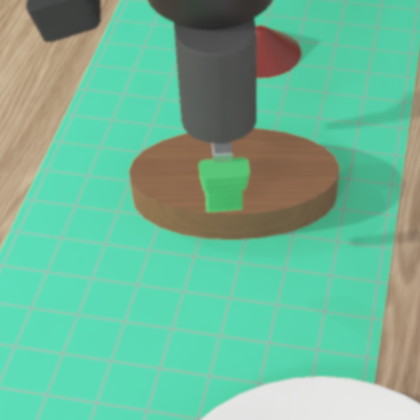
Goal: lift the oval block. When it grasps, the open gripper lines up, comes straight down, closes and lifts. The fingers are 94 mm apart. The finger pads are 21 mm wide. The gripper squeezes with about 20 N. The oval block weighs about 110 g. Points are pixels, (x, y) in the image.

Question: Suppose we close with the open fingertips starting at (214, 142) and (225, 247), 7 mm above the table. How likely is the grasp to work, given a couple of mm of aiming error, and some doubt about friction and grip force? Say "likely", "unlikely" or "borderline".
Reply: likely
